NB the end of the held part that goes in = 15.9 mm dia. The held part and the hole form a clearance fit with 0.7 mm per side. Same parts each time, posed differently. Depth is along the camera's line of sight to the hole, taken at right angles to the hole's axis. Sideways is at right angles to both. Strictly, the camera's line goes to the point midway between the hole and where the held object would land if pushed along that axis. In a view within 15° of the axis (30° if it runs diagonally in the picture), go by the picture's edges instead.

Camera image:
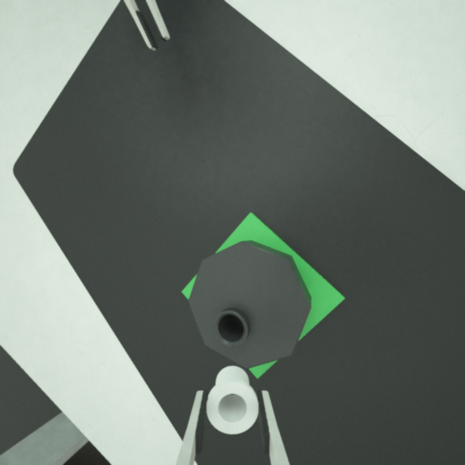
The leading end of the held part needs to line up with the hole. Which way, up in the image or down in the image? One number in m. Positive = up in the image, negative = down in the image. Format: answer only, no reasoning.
0.0122
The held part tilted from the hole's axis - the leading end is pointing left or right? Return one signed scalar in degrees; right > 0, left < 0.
-19
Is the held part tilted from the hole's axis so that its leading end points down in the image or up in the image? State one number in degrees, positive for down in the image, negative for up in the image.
-1
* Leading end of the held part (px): x=232, y=382
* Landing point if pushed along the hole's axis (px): x=249, y=352

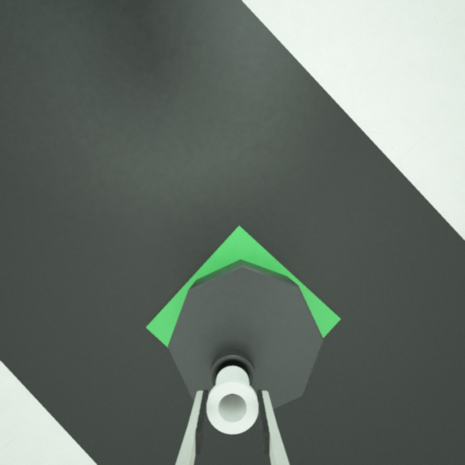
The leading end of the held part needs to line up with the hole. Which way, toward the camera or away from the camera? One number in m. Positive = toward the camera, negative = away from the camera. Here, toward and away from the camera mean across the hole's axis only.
0.0000
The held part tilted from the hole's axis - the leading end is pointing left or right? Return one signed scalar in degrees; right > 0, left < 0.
0
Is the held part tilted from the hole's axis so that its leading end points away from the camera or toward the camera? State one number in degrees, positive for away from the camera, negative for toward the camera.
0
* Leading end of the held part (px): x=232, y=382
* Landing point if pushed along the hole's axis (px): x=232, y=378

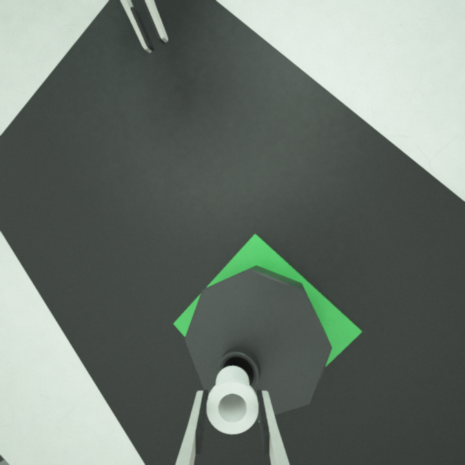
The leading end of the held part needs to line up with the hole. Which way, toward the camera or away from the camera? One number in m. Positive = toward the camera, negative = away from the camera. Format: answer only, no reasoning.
-0.0019
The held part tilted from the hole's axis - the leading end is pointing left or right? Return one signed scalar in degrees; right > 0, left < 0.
-14
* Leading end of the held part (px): x=232, y=382
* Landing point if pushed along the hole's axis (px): x=237, y=370

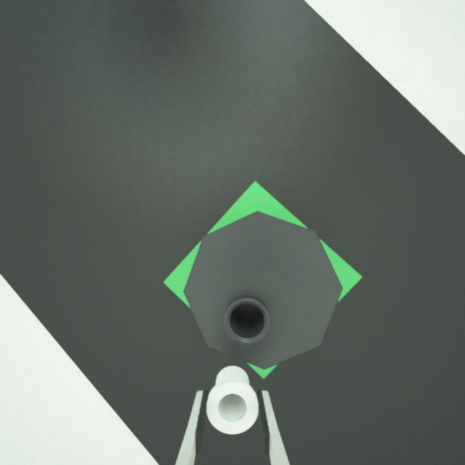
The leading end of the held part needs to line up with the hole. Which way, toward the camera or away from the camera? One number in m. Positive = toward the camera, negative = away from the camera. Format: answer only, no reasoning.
0.0290
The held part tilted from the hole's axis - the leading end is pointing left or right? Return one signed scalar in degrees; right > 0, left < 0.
-5
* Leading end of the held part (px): x=232, y=382
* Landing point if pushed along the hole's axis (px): x=232, y=379

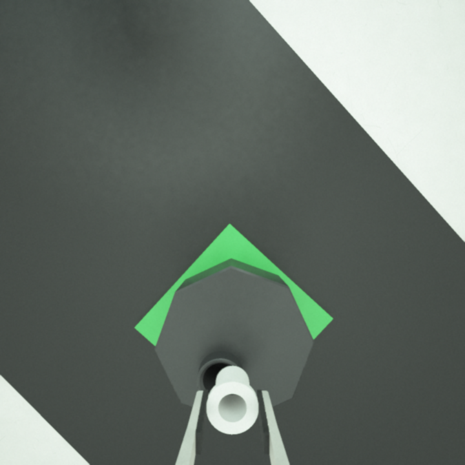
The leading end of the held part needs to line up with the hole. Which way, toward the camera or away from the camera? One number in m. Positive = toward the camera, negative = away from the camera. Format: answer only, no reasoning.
-0.0003
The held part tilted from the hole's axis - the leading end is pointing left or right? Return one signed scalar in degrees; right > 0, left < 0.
0
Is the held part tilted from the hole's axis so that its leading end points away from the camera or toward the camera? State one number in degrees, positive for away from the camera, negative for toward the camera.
2
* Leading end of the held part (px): x=232, y=382
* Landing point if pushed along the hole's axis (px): x=232, y=381

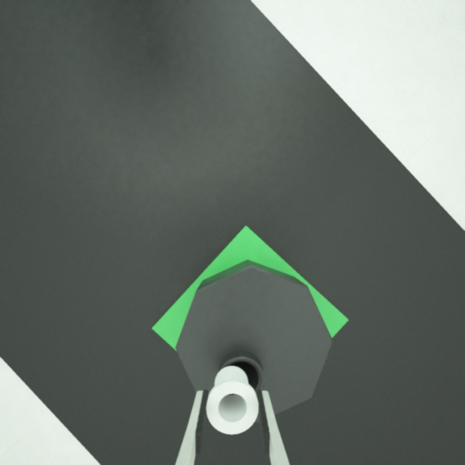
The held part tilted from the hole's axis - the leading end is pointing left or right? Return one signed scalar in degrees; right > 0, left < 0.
-2
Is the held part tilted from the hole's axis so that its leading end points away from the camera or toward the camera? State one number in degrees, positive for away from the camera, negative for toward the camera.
1
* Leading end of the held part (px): x=231, y=382
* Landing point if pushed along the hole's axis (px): x=231, y=380

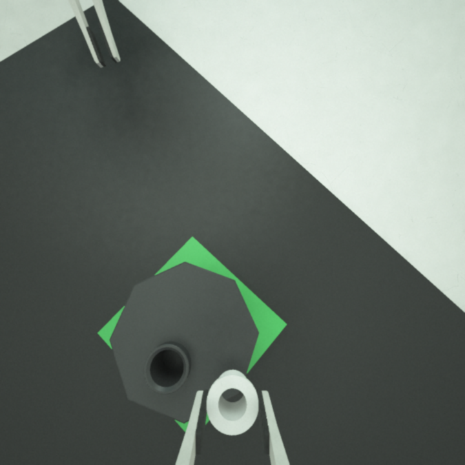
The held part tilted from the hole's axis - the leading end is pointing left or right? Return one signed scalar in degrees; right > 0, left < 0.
0
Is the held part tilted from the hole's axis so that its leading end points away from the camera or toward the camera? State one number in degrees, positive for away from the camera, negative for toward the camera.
0
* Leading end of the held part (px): x=232, y=388
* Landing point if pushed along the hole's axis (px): x=232, y=385

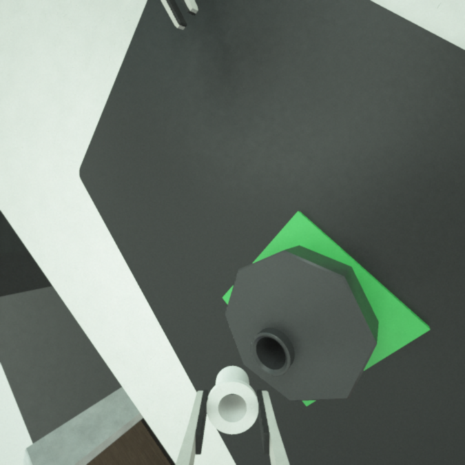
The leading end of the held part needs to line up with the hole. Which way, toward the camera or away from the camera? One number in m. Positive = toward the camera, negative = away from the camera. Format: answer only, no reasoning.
0.0111
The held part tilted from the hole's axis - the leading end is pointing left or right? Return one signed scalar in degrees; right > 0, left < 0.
-24
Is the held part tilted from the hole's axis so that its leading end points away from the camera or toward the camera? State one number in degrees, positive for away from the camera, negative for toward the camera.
24
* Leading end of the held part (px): x=232, y=382
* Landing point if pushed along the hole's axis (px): x=252, y=360
